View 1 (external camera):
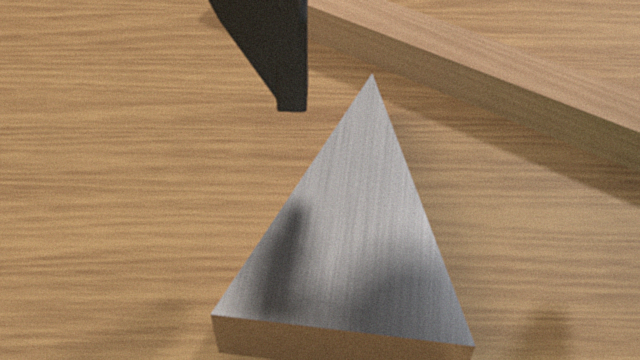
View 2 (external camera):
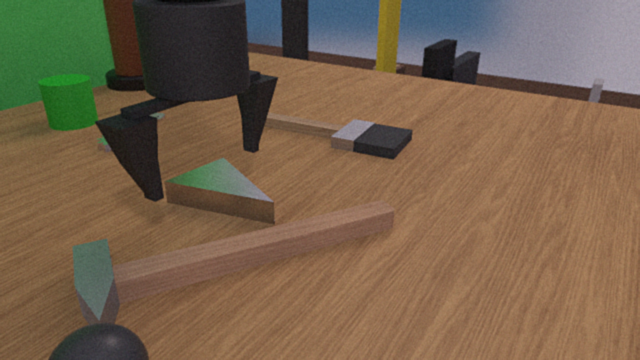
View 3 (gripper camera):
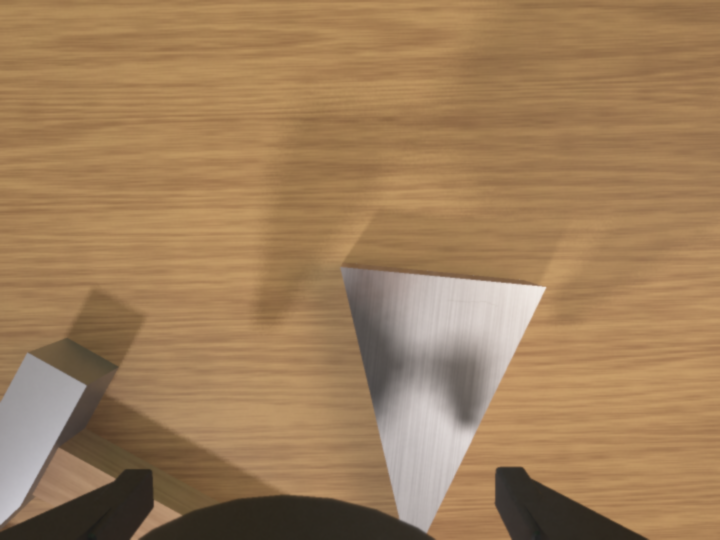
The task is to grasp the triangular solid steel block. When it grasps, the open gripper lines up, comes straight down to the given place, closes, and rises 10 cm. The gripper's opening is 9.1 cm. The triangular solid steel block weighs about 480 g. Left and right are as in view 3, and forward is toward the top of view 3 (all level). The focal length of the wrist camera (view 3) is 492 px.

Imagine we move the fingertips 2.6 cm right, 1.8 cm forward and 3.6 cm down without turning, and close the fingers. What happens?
It's held firmly, and lifts cleanly.

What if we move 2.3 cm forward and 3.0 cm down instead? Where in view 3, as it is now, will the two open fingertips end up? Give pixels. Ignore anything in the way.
[190, 370] and [470, 369]

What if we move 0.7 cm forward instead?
[153, 462] and [495, 460]
